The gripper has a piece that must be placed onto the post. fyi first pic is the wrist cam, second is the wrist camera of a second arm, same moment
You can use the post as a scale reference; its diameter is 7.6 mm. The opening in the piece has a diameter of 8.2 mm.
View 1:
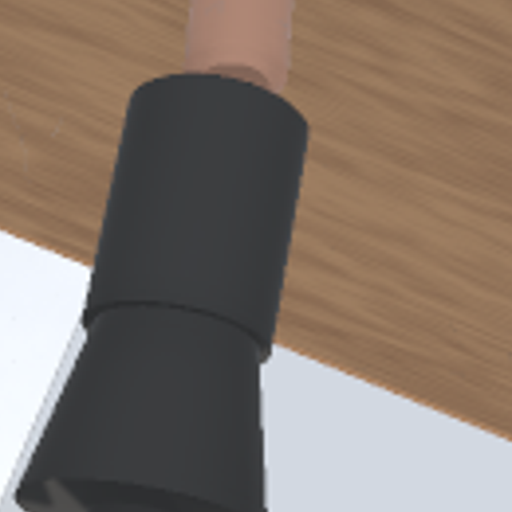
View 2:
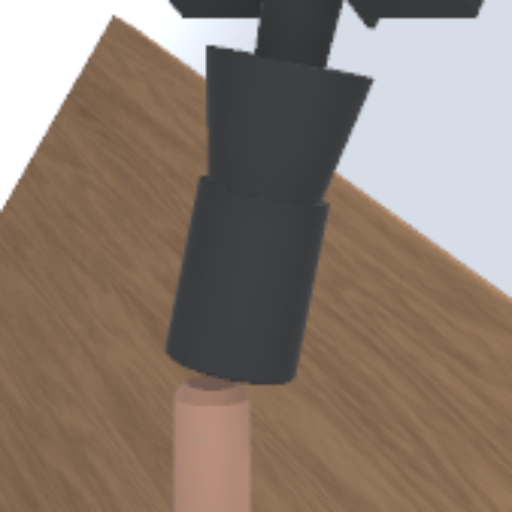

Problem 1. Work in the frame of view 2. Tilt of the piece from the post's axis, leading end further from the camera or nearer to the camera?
Nearer
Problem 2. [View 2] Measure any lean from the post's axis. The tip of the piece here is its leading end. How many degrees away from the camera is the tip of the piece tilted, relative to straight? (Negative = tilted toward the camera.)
-2°
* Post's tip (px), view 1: (234, 85)
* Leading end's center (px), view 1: (219, 116)
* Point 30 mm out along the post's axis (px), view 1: (202, 454)
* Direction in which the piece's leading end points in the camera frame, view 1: [0.14, -0.91, 0.39]
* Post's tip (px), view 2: (212, 382)
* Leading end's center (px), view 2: (229, 364)
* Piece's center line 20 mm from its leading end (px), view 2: (269, 165)
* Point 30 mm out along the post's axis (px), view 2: (212, 78)
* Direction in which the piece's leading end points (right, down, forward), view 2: [-0.20, 0.98, -0.01]
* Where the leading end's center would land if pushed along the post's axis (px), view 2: (229, 381)
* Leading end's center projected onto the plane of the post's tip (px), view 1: (221, 97)
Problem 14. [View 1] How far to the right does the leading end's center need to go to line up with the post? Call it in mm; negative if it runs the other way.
0.9
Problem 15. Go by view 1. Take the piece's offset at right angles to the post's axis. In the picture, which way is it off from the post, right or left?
left
